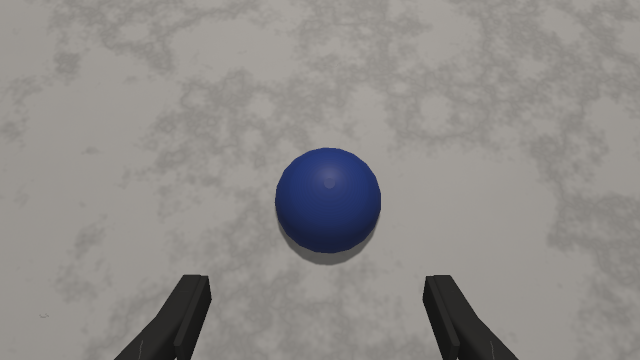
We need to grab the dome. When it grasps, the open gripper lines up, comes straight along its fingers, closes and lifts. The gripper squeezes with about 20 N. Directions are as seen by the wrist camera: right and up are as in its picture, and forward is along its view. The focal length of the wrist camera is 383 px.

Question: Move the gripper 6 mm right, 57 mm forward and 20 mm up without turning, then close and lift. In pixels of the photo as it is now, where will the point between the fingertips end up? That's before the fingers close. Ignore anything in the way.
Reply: (331, 207)

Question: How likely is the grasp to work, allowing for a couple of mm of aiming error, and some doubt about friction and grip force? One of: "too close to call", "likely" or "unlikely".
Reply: unlikely

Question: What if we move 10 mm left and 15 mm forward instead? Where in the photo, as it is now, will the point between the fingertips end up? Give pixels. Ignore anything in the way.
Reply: (288, 274)

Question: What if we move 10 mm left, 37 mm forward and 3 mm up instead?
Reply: (291, 252)
